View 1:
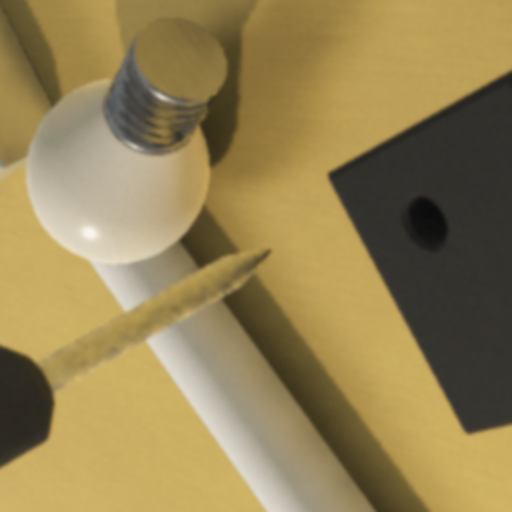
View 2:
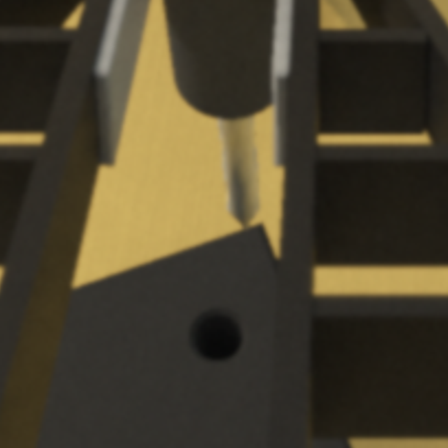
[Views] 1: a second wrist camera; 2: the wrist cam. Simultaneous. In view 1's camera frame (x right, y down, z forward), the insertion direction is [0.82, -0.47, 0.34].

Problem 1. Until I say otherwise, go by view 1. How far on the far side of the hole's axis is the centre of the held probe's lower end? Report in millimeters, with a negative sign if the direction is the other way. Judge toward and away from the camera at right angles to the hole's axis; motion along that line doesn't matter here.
4
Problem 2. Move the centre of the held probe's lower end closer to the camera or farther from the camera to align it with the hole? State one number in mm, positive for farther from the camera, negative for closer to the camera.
-4
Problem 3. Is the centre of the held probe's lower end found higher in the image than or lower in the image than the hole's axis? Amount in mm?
Higher, 5 mm
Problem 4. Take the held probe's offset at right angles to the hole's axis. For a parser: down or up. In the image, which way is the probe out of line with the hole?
up
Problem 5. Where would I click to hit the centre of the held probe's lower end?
(269, 250)
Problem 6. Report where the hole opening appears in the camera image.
(424, 222)
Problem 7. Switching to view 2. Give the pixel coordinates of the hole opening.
(218, 335)
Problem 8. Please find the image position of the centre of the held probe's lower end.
(245, 227)
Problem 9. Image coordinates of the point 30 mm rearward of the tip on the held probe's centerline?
(231, 65)
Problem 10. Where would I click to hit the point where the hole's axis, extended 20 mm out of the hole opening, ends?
(207, 249)
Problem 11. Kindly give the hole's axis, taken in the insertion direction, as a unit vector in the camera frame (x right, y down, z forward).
[-0.02, 0.61, 0.80]
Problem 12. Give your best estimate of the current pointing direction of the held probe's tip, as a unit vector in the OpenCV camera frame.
[-0.02, 0.61, 0.80]
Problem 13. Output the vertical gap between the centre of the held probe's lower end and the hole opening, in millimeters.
14 mm
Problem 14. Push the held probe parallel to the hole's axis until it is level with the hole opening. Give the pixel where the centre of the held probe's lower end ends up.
(251, 287)
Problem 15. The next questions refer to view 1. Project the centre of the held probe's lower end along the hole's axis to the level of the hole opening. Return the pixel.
(377, 189)
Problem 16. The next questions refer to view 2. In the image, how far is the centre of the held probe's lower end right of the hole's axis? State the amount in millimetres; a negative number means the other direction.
4
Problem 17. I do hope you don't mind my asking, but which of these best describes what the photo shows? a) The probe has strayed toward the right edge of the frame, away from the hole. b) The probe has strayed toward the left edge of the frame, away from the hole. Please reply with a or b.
a
